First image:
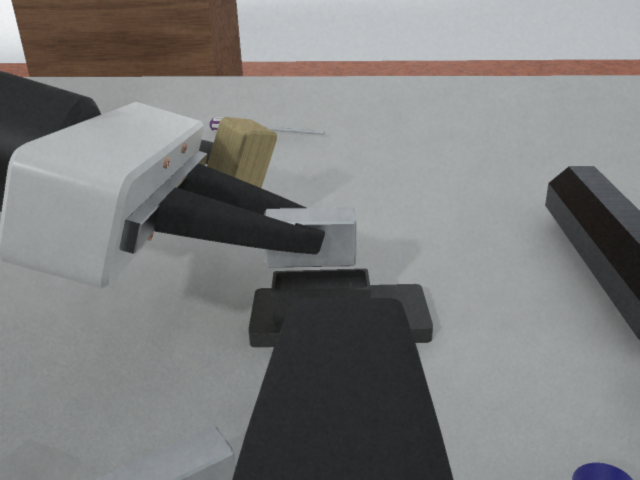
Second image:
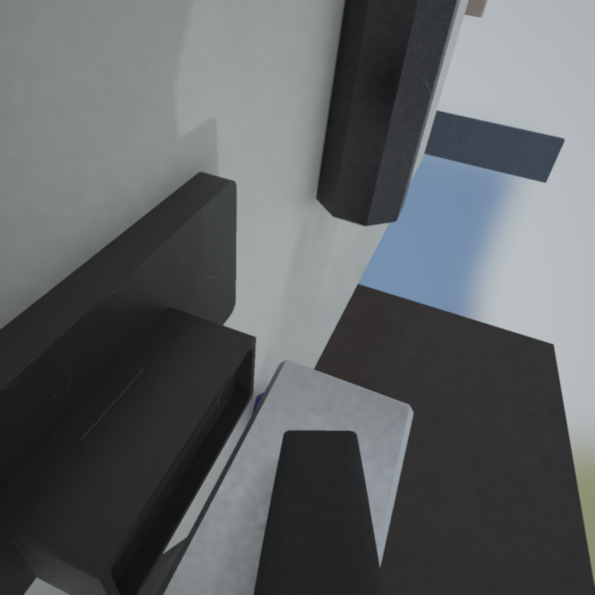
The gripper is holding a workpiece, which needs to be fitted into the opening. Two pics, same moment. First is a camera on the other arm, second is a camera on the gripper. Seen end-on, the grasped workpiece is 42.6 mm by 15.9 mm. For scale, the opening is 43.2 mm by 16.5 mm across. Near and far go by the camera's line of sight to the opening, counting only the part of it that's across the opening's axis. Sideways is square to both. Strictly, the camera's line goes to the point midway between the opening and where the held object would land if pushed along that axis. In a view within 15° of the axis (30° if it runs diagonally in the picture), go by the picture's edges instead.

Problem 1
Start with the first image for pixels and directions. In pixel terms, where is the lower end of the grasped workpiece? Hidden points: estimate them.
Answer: (310, 259)
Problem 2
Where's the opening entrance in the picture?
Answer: (320, 279)
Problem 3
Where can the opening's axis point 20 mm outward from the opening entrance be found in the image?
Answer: (319, 242)
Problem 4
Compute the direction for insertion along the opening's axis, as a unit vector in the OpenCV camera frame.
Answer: [0.03, 0.89, 0.45]
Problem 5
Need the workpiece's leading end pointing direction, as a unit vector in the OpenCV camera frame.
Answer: [0.02, 0.88, 0.48]
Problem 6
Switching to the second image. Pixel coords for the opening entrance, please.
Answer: (197, 460)
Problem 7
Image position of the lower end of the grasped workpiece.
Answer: (227, 482)
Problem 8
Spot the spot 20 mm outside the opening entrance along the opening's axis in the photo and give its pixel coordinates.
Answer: (306, 506)
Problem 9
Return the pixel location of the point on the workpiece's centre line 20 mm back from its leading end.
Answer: (351, 536)
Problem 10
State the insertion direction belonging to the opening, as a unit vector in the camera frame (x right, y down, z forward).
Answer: [-0.93, -0.30, 0.21]
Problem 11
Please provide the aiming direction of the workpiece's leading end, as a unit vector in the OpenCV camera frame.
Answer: [-0.93, -0.32, 0.18]
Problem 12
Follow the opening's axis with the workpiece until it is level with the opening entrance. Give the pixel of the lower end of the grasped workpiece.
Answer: (181, 463)
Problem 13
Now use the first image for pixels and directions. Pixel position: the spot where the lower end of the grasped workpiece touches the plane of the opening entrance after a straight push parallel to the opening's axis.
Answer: (311, 273)
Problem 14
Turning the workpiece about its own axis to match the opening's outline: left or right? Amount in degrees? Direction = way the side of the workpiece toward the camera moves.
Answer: 0.0 degrees
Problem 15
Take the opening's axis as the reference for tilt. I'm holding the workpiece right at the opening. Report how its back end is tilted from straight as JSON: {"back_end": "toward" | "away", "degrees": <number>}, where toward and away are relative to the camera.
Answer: {"back_end": "toward", "degrees": 2.0}
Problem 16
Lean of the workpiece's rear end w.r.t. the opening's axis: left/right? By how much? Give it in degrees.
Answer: Right, 0.7 degrees
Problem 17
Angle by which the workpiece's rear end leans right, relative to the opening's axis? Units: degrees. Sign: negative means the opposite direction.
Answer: 0.7
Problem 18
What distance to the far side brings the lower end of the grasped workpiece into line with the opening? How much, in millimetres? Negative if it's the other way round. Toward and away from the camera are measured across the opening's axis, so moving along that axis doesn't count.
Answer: -6.3
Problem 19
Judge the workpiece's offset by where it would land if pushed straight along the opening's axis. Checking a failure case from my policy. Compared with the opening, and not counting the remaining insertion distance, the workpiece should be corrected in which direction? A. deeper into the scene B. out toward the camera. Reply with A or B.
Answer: B
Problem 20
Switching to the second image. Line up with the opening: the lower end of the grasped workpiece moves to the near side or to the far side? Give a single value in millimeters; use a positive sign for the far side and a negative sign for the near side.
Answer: 7.5
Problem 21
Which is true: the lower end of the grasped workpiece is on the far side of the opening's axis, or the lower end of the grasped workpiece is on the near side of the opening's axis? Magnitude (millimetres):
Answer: Near side, 7.5 mm
